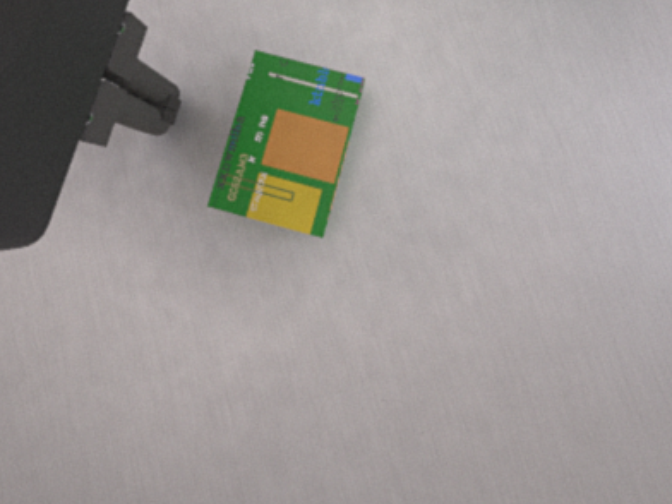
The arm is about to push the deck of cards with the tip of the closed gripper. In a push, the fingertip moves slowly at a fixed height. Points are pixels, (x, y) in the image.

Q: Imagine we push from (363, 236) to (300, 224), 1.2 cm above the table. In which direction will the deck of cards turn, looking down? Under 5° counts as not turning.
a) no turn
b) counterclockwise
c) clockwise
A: c
